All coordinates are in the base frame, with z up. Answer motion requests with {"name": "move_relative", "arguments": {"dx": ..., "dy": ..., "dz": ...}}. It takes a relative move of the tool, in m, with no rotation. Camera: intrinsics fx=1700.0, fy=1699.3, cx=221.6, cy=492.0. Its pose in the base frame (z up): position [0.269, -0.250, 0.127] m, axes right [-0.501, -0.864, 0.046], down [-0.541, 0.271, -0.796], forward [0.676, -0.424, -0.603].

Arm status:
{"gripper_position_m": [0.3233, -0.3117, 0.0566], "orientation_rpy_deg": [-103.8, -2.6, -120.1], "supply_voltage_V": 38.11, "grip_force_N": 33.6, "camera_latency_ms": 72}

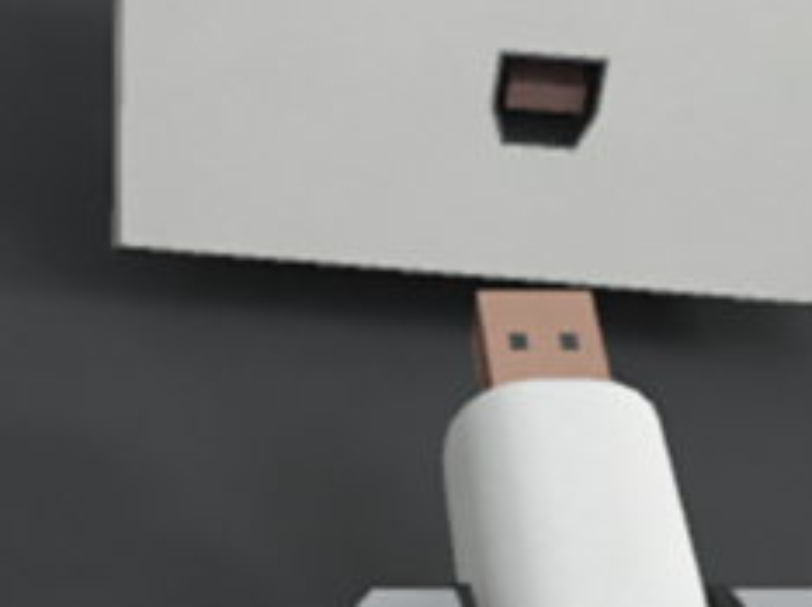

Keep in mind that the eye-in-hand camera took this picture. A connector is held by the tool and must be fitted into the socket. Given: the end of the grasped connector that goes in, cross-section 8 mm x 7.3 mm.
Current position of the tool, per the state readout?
[0.3233, -0.3117, 0.0566]

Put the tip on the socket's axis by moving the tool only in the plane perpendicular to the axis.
{"name": "move_relative", "arguments": {"dx": -0.0014, "dy": -0.0021, "dz": 0.0050}}
